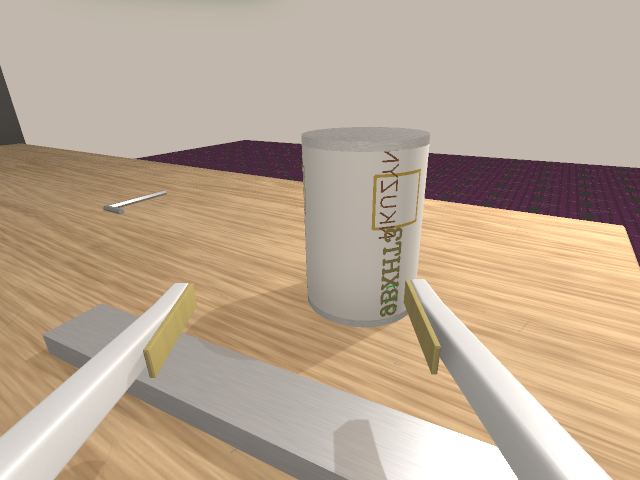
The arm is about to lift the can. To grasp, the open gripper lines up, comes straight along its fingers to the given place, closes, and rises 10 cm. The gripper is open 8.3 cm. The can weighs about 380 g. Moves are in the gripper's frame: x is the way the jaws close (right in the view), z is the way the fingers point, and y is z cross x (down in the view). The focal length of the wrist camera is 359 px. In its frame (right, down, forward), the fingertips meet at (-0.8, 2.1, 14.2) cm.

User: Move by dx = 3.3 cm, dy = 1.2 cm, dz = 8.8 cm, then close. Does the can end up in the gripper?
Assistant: Yes

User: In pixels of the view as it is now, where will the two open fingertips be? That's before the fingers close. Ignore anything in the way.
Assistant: (295, 236) and (425, 234)

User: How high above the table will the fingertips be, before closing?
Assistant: 4.8 cm
